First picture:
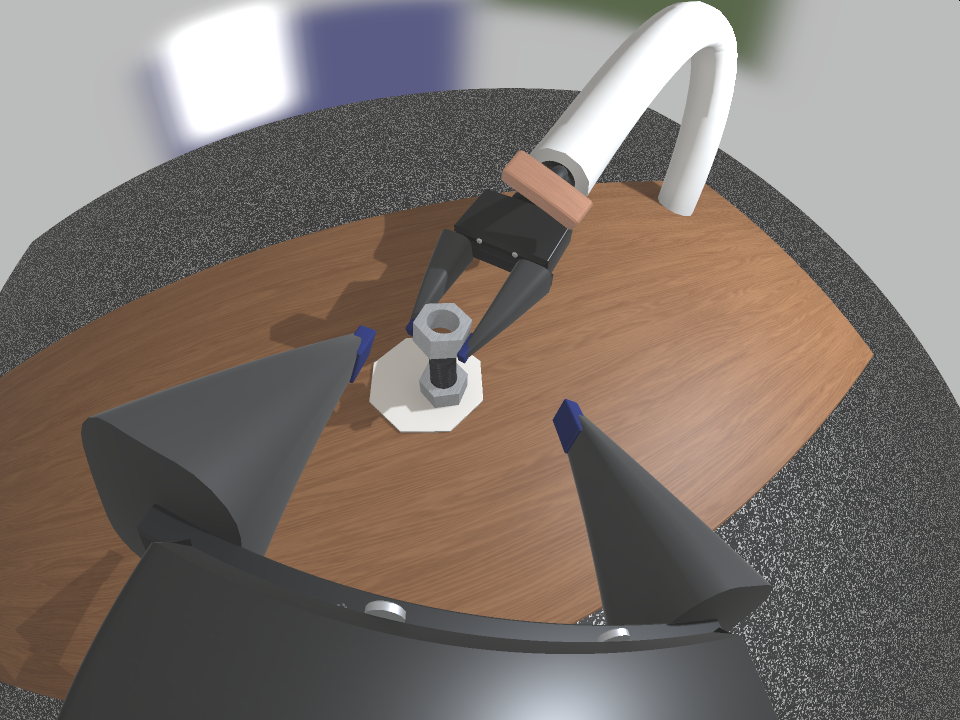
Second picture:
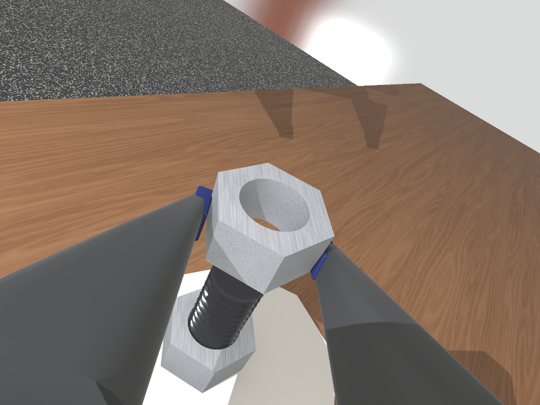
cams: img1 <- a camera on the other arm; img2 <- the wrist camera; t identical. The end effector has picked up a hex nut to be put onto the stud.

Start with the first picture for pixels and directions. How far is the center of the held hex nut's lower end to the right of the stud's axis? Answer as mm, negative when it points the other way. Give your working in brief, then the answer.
Bottom at (441, 339), stud at (442, 353)
Gap along the axis ≈ 19.1 mm
Pushed straight on, it lands at (441, 354)
Its miss has a component of 0.7 px to the left
Scale that way ≈ 1.22 px/mm
Offset = 0.7 / 1.22 = 0.6 mm
So: -0.6

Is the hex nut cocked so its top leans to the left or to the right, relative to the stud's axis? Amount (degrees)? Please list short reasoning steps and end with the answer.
Bottom at (441, 339)
20 mm back along its center line: (443, 321)
If it were straight, that would be at (440, 322)
The difference has a component of 2.7 px to the right
At about 1.35 px/mm, that's 2.7 / 1.35 = 2.0 mm
Its top leans asin(2.0 / 20) = 6° that way, so its bottom points to the left
So: 6° right

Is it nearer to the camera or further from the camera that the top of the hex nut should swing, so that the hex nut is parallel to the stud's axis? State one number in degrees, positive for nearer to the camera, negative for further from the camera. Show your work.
Bottom at (441, 339)
20 mm back along its center line: (443, 321)
If it were straight, that would be at (440, 322)
The difference has a component of 0.6 px further from the camera
At about 1.01 px/mm, that's 0.6 / 1.01 = 0.6 mm
Its top leans asin(0.6 / 20) = 2° that way, so its bottom points nearer to the camera
So: +2

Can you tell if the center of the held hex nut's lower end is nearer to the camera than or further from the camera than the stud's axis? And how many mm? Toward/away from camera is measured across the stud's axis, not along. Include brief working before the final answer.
The first picture: bottom at (441, 339), stud at (442, 353)
The second picture: bottom at (257, 242), stud at (240, 275)
Let g be the gap along the axis, d the offset away from the first picture's camera, and s the offset to the right in the first picture
s ≈ -0.6 mm
In the first picture it looks 10.8 mm out along the axis: 0.6 g + 0.8 d = 10.8
In the second picture it looks 13.7 mm out along the axis: 0.68 g - 0.47 d - 0.56 s = 13.7
Solving: g = 19.1 mm, d = -0.8 mm
So: 0.8 mm nearer
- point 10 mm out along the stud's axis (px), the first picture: (442, 345)
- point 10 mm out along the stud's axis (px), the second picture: (248, 259)
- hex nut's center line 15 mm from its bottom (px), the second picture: (270, 214)
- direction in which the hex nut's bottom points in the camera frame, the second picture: [-0.31, 0.70, 0.64]
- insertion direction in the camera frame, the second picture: [-0.38, 0.73, 0.57]
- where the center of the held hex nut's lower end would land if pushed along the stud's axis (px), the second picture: (240, 273)

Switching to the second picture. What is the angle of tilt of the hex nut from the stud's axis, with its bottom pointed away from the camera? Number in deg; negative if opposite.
+6
